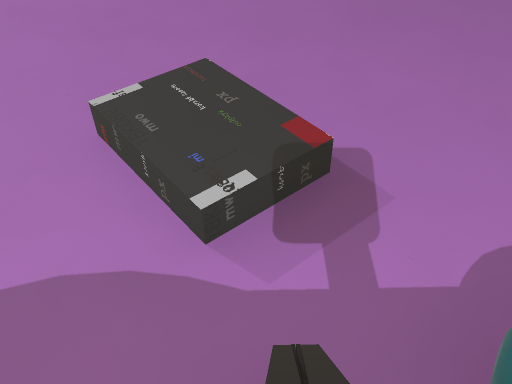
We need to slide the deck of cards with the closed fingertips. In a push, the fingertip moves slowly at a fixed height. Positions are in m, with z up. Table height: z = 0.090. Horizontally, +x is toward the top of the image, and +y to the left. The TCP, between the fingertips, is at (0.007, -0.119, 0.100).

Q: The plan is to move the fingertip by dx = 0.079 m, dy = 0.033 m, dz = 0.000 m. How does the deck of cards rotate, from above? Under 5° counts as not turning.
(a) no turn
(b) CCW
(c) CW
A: c

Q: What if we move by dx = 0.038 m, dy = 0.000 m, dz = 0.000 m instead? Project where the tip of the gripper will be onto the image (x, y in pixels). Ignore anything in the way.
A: (288, 255)

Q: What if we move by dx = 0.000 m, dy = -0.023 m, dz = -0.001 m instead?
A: (376, 362)
